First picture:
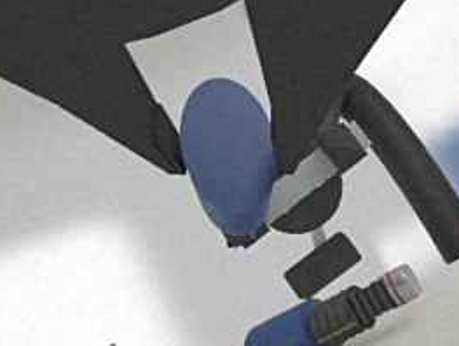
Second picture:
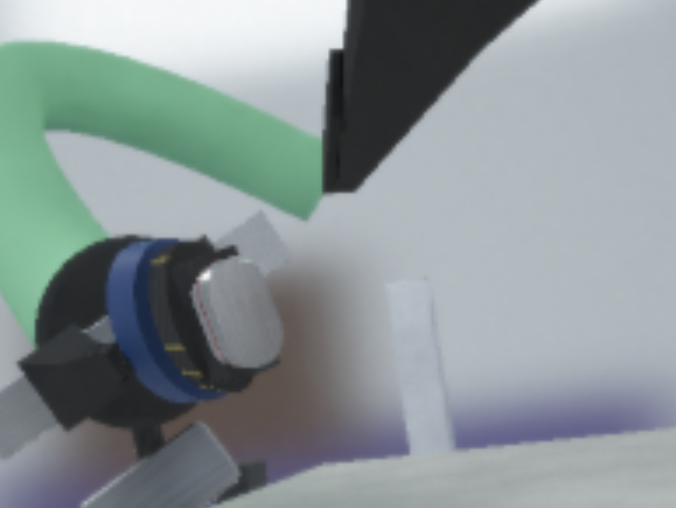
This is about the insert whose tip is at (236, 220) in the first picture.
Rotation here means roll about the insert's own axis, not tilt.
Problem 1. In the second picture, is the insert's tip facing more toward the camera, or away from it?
toward

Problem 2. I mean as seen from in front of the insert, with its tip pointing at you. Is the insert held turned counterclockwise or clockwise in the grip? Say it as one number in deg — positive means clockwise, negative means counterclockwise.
14

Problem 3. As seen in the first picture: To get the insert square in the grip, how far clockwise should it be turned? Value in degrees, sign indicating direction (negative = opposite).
14

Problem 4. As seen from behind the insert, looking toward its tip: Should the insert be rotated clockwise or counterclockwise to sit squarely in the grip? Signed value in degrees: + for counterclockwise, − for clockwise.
-14
